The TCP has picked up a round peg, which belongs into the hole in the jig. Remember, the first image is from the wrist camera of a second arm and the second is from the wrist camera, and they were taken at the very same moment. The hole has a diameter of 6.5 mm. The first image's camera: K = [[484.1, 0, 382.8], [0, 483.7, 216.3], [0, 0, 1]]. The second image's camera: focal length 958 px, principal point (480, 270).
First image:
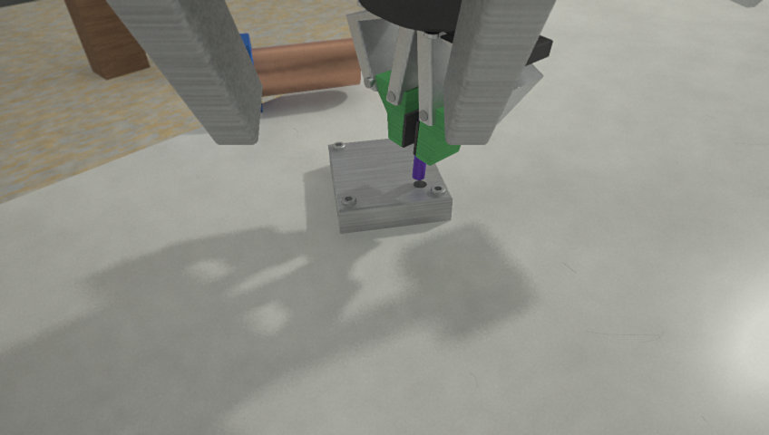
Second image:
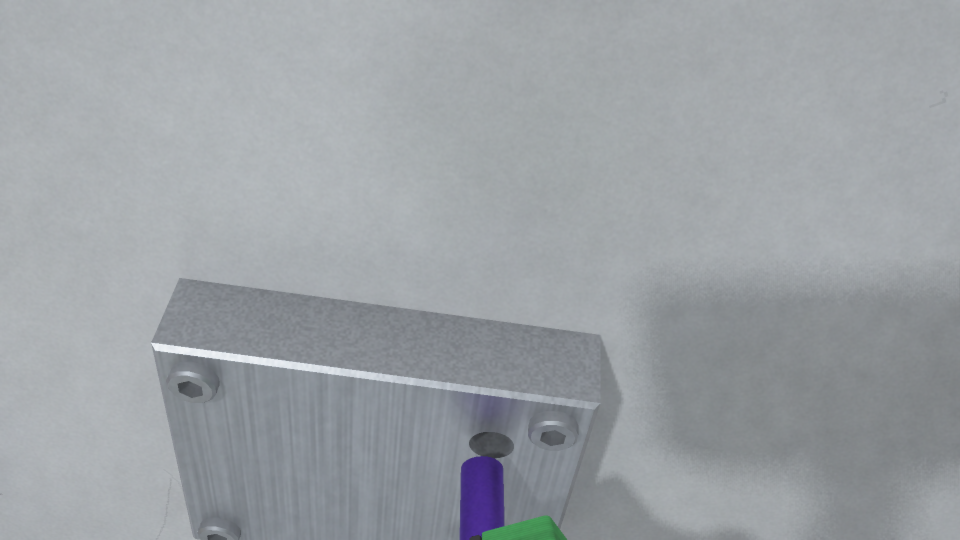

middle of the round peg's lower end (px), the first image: (418, 176)
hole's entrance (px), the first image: (419, 184)
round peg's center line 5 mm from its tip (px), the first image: (419, 167)
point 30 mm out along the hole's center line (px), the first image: (421, 126)
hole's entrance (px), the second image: (491, 445)
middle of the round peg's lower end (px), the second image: (482, 469)
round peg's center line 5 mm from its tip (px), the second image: (482, 499)
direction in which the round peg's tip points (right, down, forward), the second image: [0.00, -0.67, 0.75]
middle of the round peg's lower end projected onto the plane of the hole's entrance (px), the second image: (484, 446)
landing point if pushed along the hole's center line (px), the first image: (418, 183)
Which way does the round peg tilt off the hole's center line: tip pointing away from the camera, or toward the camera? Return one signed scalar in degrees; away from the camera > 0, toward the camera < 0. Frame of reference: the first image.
+4
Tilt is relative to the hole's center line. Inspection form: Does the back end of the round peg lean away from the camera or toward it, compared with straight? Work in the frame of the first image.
The back end leans 4° toward the camera.
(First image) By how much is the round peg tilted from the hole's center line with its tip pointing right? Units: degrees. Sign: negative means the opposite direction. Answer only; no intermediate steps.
-5
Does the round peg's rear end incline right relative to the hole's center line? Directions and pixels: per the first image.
yes
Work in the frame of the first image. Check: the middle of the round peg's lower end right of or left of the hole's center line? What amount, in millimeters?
left, 1 mm
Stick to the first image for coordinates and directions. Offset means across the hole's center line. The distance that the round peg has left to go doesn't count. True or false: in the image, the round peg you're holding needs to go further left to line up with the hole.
False
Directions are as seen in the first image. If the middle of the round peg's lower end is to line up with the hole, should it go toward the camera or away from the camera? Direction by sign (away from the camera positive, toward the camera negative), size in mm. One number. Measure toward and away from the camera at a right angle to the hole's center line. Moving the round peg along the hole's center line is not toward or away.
-1
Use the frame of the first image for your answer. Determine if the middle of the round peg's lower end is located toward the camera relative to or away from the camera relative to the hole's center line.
away
